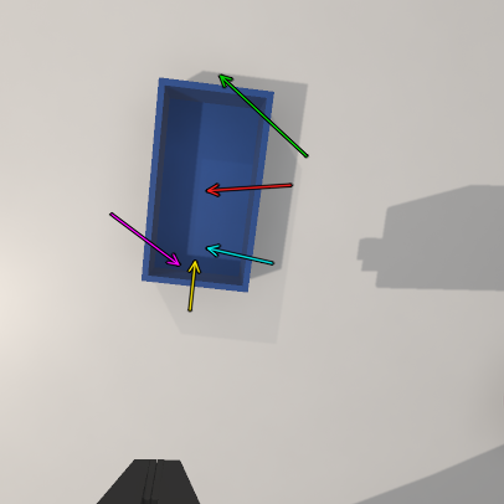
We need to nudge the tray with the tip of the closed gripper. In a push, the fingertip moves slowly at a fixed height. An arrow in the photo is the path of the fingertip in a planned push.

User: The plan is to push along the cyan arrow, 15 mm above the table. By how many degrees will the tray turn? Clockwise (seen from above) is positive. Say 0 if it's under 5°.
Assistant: 28

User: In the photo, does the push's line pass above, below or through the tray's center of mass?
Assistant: Below it

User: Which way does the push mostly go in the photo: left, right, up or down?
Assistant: left

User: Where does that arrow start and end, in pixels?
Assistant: From (272, 263) to (208, 248)
